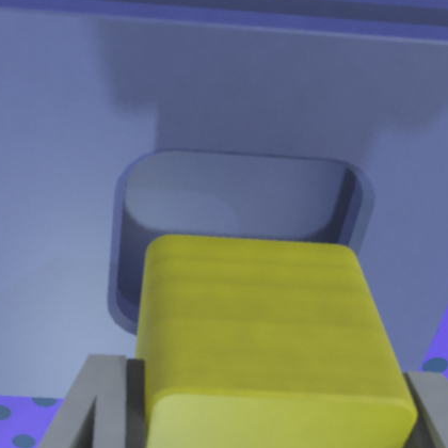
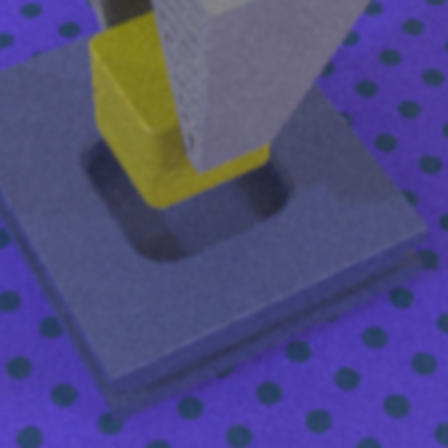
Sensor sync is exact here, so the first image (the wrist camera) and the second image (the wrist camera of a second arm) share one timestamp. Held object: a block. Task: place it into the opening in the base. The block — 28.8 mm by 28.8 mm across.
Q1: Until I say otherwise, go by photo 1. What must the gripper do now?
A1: It's lined up and straight, so push it straight in.
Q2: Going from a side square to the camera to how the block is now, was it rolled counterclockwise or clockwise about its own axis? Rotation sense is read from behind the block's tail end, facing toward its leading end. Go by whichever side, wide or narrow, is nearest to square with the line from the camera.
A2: Clockwise
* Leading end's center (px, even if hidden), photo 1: [238, 314]
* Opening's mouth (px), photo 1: [233, 257]
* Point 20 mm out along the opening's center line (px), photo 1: [249, 355]
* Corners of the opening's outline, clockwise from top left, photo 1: [127, 152], [376, 169], [321, 343], [112, 331]
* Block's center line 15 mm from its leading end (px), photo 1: [252, 400]
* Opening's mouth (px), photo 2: [186, 172]
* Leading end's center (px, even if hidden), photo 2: [181, 138]
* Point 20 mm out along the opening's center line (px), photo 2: [185, 115]
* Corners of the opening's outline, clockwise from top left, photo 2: [74, 147], [218, 85], [300, 199], [151, 268]
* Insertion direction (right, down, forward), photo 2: [0.00, 0.61, 0.79]
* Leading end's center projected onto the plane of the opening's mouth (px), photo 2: [182, 172]
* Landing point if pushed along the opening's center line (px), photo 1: [230, 260]
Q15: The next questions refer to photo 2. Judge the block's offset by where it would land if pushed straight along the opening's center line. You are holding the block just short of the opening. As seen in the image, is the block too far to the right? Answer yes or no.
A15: No
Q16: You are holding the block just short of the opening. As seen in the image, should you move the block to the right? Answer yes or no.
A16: Yes
